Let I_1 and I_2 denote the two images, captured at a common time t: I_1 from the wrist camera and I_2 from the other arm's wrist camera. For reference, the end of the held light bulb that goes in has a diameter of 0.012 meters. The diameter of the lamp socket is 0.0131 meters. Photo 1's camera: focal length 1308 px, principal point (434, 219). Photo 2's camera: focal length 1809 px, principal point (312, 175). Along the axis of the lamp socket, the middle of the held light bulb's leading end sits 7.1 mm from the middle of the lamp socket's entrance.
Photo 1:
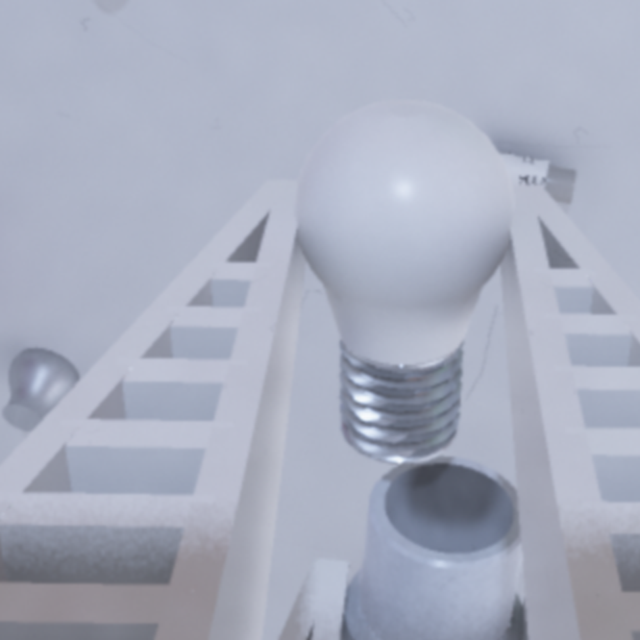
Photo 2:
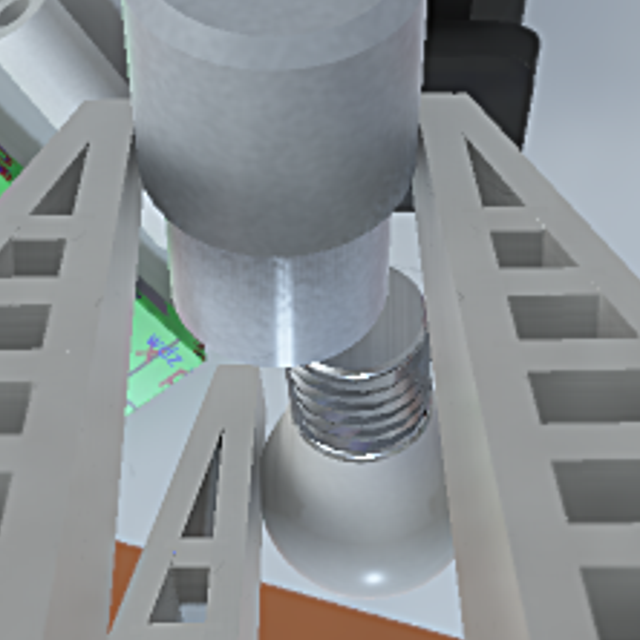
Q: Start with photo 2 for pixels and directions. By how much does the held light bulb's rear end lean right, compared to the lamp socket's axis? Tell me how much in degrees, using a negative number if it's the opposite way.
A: +4
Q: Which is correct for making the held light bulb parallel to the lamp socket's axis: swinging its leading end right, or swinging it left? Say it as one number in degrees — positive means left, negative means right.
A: -4
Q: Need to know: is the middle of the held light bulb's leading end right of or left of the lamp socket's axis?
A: right
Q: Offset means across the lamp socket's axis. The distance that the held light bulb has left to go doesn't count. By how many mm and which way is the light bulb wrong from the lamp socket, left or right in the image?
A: 5.7 mm right
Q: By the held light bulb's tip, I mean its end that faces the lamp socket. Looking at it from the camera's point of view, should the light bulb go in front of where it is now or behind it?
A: front
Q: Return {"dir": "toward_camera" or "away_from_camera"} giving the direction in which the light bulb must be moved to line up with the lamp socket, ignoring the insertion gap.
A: {"dir": "toward_camera"}
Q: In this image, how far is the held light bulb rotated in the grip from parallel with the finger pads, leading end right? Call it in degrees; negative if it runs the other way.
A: 0
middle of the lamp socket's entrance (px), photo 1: (449, 506)
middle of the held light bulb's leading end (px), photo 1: (399, 428)
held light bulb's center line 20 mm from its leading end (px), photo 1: (403, 254)
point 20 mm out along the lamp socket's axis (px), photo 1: (472, 343)
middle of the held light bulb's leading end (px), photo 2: (353, 313)
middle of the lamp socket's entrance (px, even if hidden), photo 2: (279, 284)
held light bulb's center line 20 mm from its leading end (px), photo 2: (366, 455)
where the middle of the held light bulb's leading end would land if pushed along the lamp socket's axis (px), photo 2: (355, 255)
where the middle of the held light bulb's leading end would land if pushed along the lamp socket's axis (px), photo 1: (393, 482)
